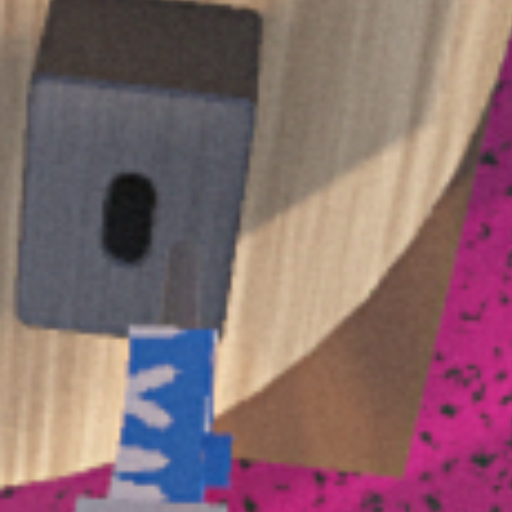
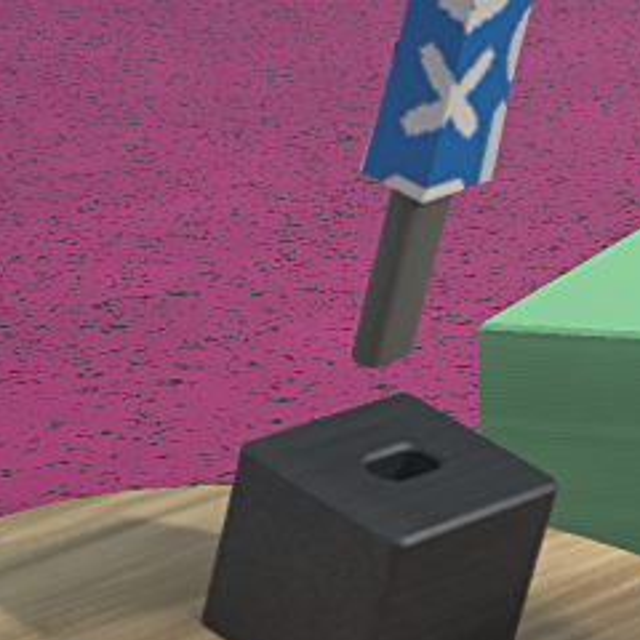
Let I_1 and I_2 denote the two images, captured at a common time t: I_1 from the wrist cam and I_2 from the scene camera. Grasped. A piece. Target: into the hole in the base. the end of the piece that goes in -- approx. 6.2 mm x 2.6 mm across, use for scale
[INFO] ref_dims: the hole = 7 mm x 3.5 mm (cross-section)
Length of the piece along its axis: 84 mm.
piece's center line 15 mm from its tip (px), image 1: (171, 391)
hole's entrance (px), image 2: (403, 461)
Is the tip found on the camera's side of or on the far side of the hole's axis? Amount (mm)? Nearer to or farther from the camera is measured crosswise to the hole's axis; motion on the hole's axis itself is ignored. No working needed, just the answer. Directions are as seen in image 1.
0.2 mm to the far side
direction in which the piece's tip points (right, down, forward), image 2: [-0.22, 0.84, 0.49]
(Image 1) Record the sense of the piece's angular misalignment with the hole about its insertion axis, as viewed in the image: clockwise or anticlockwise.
anticlockwise
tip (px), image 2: (381, 354)
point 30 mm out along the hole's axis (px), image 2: (499, 93)
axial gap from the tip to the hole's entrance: 6.9 mm
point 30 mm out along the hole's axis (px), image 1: (94, 447)
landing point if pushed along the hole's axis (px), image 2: (361, 434)
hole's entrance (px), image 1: (129, 220)
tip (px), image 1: (184, 278)
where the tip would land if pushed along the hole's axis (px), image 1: (189, 231)
